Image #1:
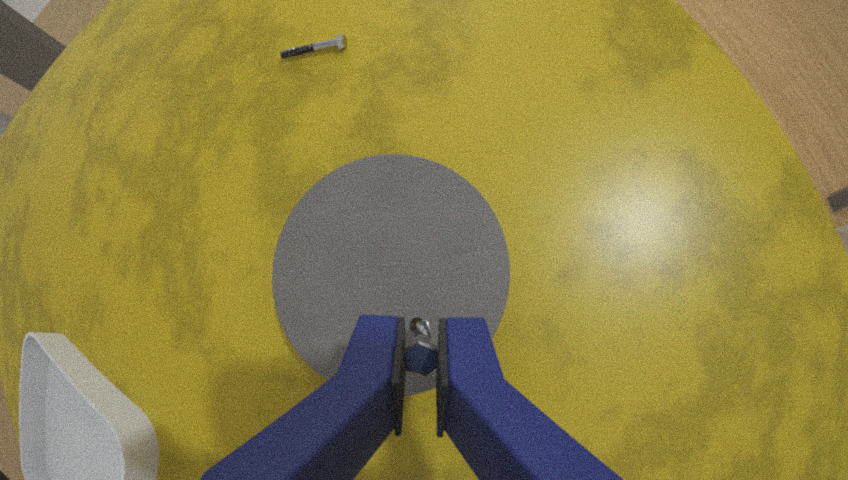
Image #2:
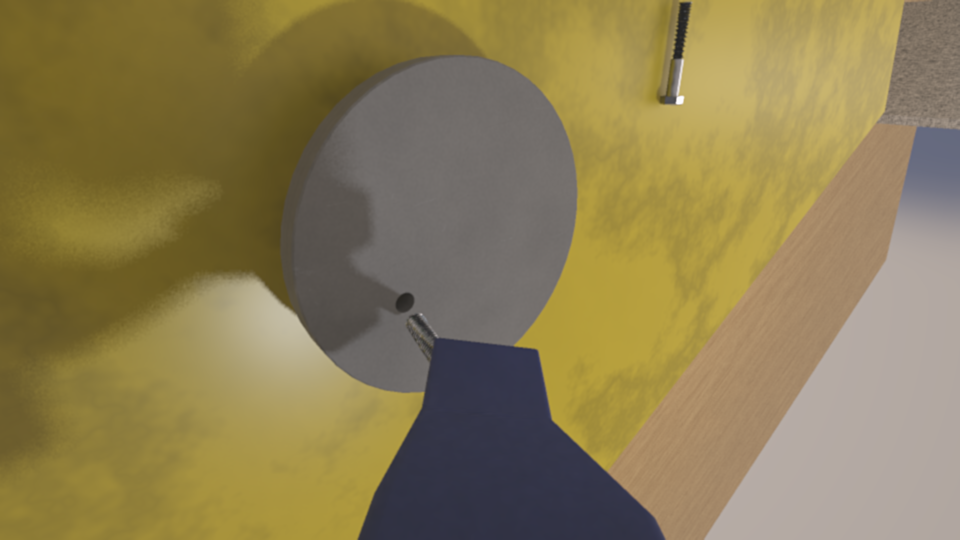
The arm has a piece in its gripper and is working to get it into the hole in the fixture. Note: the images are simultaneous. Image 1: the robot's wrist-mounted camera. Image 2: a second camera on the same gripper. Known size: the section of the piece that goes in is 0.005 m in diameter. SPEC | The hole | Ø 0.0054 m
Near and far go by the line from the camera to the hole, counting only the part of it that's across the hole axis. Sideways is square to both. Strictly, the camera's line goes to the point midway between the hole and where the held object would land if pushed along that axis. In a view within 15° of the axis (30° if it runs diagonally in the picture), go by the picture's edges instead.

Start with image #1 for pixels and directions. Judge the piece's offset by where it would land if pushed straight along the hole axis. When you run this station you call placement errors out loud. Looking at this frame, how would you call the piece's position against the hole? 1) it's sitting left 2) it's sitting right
2

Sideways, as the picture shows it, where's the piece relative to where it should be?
Too far right

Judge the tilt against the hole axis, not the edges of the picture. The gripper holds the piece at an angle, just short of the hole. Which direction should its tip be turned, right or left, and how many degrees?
Right, 8.0 degrees

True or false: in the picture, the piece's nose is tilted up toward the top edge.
True

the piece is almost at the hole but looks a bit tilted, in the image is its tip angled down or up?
its tip is angled up.
